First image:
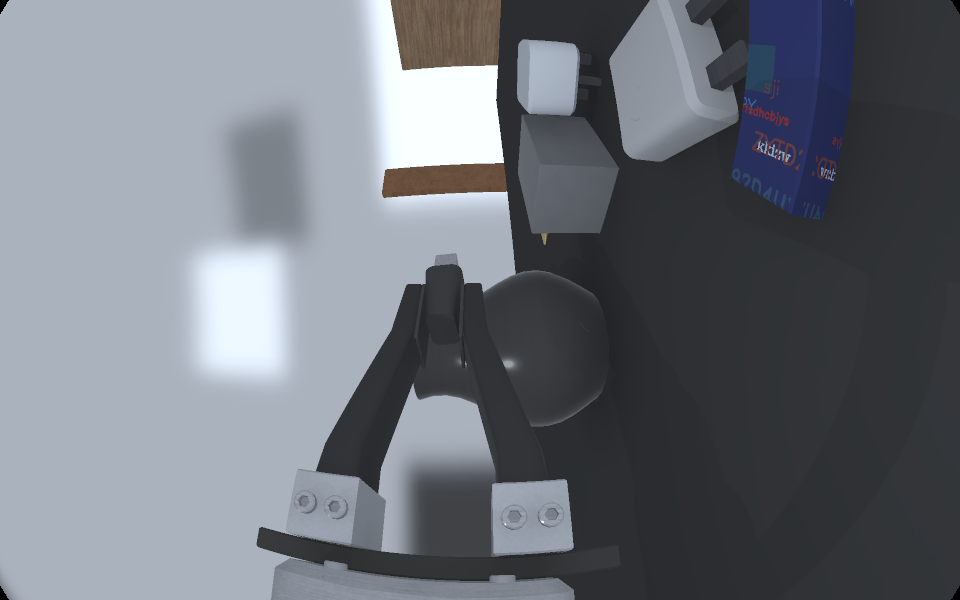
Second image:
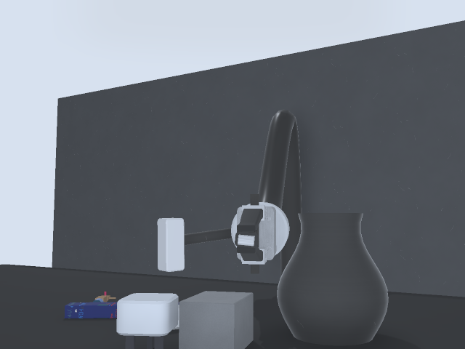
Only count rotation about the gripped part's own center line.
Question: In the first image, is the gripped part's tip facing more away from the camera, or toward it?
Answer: Away

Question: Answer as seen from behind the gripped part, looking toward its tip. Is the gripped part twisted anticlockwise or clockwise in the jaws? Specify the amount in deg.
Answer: 5.5° anticlockwise
